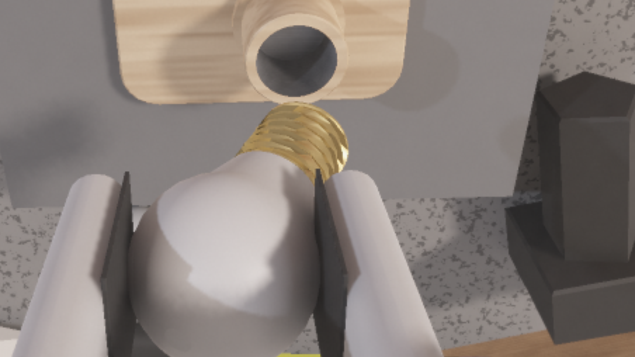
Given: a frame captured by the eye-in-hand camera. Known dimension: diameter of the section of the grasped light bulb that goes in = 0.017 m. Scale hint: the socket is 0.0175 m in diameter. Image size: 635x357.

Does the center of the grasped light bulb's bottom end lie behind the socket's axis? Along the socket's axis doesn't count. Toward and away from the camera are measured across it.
Yes

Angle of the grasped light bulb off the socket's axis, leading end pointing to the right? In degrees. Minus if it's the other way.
+26

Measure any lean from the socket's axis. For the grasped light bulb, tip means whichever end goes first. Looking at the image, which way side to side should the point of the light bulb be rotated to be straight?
Left
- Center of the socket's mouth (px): (296, 62)
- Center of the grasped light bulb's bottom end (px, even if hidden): (305, 139)
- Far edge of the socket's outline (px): (303, 96)
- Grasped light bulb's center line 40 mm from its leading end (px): (207, 293)
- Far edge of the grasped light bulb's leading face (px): (311, 174)
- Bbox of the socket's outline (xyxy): [256, 25, 337, 96]
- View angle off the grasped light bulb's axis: 39°
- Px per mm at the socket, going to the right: 4.7
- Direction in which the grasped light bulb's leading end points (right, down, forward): [0.44, -0.47, 0.77]
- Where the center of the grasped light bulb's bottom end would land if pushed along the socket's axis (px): (291, 66)
